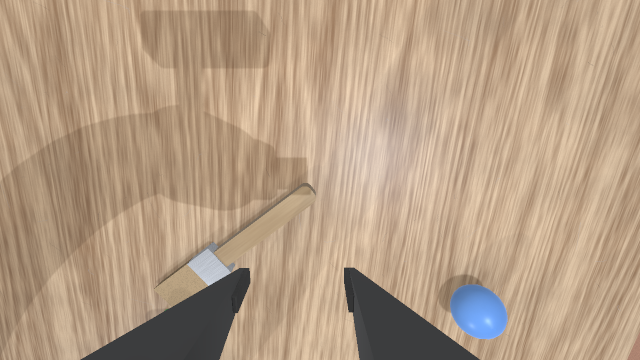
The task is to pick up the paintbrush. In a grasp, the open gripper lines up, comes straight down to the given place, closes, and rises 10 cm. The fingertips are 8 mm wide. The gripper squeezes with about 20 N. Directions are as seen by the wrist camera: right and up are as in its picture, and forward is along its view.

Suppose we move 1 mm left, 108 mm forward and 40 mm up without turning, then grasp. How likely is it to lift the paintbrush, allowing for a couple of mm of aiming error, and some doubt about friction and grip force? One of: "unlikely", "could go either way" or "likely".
unlikely

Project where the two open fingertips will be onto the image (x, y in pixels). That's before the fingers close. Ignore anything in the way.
(282, 184) and (331, 183)
